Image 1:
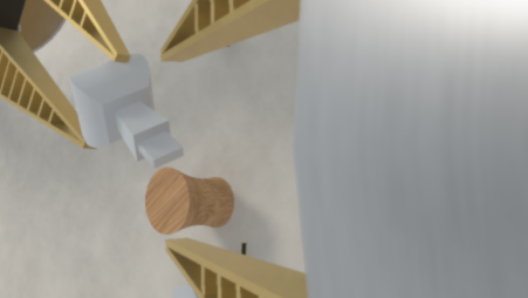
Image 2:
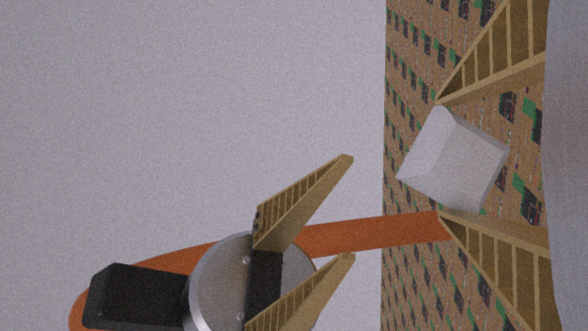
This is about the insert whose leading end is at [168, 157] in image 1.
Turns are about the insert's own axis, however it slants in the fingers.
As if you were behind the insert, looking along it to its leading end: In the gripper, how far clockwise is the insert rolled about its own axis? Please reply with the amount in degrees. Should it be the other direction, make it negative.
+30.8
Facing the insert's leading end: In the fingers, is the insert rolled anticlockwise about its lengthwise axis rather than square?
yes
